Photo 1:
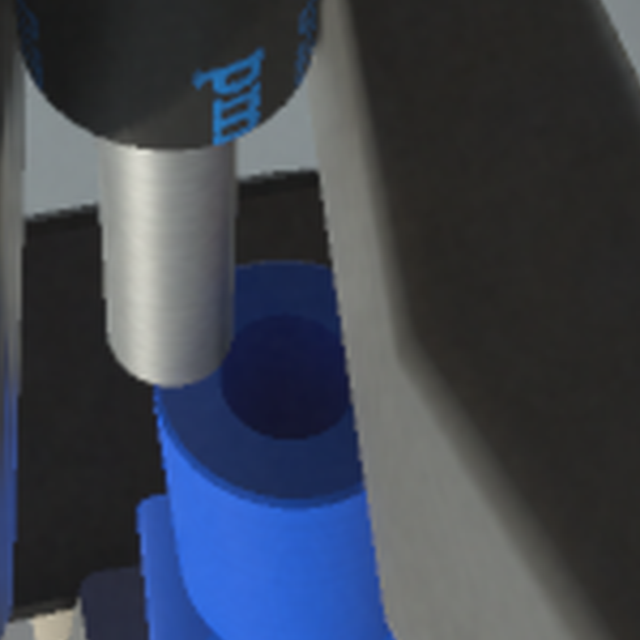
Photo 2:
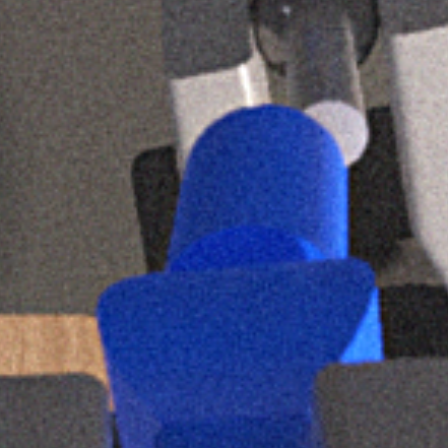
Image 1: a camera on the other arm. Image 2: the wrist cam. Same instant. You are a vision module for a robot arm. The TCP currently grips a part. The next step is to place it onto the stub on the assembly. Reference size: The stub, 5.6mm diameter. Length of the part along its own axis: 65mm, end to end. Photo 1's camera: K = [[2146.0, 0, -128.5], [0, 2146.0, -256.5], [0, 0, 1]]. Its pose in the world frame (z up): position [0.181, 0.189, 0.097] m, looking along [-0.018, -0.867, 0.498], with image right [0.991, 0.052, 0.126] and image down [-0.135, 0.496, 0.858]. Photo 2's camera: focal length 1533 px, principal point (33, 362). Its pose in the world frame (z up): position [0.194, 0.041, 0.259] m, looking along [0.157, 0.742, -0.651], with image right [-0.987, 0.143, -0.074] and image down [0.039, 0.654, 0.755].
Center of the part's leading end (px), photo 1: (287, 376)
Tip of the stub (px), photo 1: (169, 328)
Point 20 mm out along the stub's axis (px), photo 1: (172, 517)
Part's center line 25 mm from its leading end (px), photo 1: (298, 594)
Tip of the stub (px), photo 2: (329, 136)
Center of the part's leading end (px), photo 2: (264, 176)
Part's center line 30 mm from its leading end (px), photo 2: (242, 400)
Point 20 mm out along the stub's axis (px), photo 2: (344, 267)
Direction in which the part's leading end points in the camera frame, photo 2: [0.17, -0.54, 0.82]
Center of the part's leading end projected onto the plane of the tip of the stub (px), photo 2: (264, 168)
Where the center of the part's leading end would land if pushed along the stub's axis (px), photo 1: (288, 360)

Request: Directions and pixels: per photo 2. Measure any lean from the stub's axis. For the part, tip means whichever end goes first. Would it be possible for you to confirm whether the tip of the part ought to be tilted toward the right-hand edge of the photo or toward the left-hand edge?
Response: It ought to be tilted toward the left-hand edge.

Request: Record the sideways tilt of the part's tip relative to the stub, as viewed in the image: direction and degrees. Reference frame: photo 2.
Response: Right, 3°

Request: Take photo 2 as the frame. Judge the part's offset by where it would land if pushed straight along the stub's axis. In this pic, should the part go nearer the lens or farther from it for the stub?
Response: Nearer

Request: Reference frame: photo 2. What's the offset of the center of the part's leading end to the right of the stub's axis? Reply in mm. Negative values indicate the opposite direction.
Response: -5

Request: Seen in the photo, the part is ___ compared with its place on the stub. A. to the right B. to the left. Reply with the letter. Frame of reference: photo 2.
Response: B
